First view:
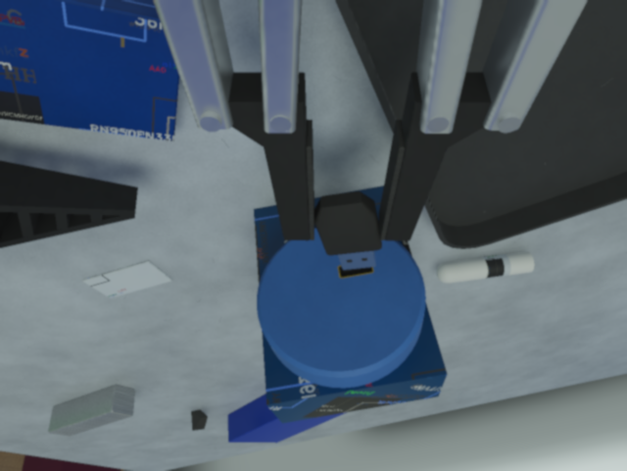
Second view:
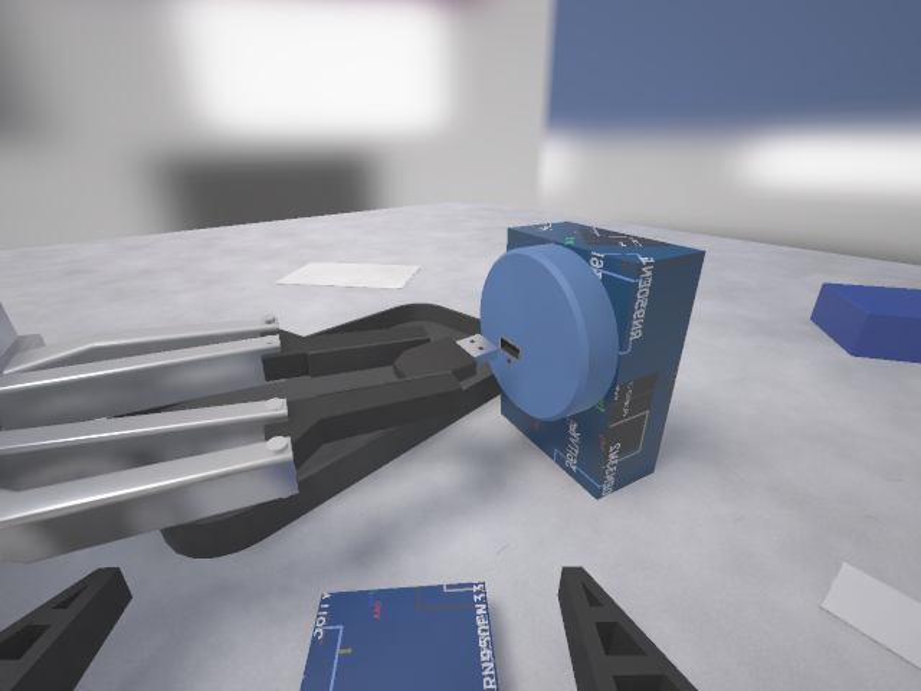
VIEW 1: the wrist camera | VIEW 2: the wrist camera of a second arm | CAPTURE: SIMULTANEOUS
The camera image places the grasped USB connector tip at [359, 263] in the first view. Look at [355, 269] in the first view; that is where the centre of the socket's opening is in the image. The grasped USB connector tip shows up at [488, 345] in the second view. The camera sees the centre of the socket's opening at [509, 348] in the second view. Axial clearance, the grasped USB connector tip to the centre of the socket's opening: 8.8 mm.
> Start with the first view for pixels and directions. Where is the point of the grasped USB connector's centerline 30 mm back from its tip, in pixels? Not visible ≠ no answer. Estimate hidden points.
[344, 212]
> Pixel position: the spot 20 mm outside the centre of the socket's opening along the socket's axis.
[352, 240]
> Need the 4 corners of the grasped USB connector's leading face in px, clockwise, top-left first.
[342, 259], [375, 256], [376, 266], [342, 270]
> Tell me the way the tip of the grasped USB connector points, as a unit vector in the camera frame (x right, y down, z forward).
[0.22, 0.57, 0.79]
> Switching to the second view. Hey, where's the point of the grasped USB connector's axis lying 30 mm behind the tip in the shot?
[418, 371]
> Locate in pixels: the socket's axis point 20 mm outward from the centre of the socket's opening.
[463, 360]
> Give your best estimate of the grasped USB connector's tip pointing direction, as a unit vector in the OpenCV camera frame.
[0.82, -0.29, 0.49]
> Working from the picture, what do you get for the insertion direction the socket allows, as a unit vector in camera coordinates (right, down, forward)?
[0.88, -0.21, 0.43]
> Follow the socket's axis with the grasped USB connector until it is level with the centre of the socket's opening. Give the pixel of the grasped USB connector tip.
[508, 340]
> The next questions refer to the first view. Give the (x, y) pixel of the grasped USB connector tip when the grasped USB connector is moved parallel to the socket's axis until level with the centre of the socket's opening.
[360, 275]
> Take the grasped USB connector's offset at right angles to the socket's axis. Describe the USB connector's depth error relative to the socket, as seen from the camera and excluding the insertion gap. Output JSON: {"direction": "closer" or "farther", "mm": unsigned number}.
{"direction": "closer", "mm": 2.6}
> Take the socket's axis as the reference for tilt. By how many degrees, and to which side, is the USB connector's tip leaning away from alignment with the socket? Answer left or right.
6 degrees, right
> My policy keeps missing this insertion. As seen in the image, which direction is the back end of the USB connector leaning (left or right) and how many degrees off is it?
Left, 6 degrees
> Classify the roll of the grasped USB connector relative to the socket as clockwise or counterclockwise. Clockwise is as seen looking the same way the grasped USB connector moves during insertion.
Clockwise
